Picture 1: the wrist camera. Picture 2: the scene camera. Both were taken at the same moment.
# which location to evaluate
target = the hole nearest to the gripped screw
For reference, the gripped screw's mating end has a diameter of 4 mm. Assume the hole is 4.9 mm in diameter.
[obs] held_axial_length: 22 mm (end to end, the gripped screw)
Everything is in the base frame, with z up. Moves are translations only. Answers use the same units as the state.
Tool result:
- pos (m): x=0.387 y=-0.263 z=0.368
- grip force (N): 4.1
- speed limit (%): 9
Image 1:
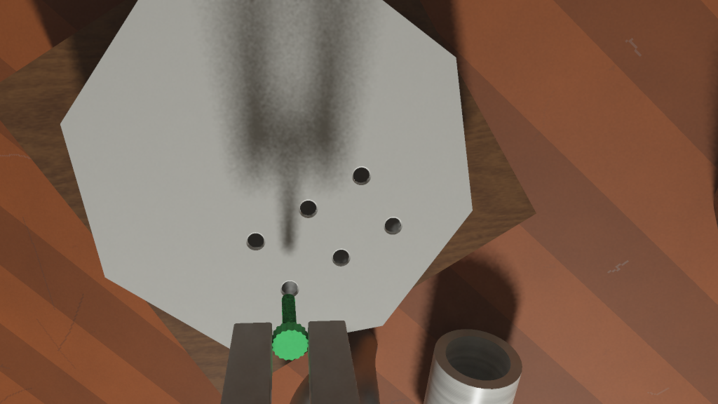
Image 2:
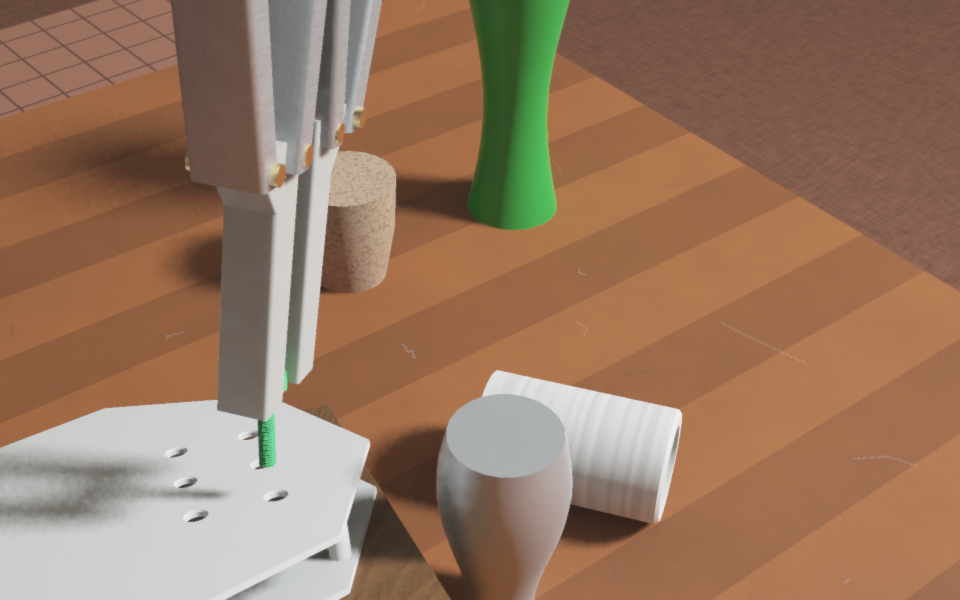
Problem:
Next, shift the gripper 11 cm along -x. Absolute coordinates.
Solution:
x=0.277 y=-0.263 z=0.368
